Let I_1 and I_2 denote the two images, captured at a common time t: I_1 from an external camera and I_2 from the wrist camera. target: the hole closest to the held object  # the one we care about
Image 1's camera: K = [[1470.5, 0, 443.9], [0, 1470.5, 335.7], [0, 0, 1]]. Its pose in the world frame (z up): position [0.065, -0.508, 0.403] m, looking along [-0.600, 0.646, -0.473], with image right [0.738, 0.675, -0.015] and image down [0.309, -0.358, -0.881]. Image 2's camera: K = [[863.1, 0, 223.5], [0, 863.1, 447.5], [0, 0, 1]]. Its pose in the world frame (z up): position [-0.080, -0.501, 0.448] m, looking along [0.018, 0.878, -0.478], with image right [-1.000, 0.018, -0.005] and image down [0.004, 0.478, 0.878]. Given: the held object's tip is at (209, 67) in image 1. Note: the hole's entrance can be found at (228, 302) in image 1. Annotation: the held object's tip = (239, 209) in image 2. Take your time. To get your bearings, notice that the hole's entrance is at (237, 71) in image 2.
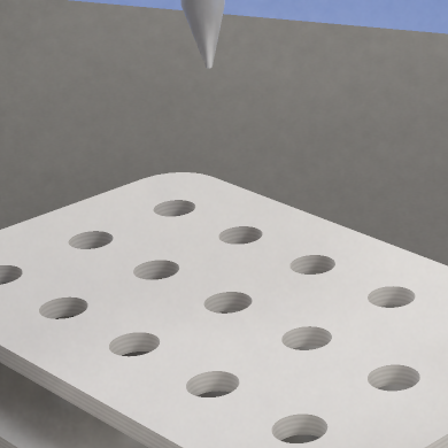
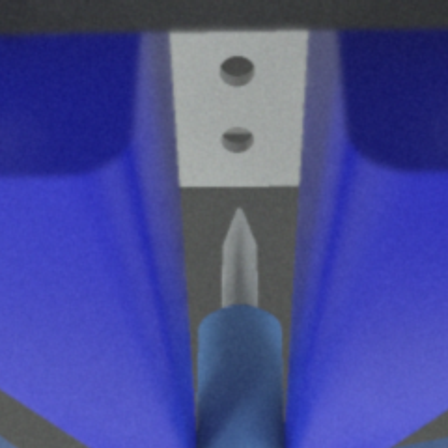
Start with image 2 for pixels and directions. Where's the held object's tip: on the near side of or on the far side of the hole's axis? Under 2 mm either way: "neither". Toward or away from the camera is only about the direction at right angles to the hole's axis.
neither

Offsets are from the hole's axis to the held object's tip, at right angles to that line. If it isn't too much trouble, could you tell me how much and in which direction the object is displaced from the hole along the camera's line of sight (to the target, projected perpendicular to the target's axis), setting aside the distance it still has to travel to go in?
0.8 mm away from the camera
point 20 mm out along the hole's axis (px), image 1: (215, 166)
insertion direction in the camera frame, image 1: [0.02, 0.88, 0.47]
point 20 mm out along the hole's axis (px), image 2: (237, 149)
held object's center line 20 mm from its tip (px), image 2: (239, 306)
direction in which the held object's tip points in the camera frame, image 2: [0.01, -0.88, 0.48]
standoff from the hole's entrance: 0.0333 m
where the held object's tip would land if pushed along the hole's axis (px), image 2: (238, 75)
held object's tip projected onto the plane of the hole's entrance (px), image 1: (230, 299)

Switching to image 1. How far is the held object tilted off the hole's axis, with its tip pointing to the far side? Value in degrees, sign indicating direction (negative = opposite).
0
